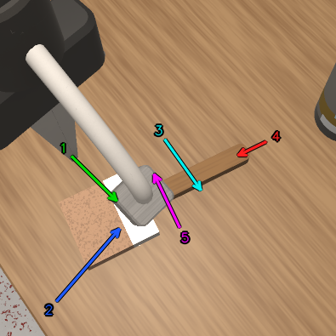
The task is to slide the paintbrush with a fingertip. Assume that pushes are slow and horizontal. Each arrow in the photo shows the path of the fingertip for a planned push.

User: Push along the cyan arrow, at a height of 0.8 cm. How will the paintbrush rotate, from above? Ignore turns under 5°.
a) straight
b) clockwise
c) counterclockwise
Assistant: b
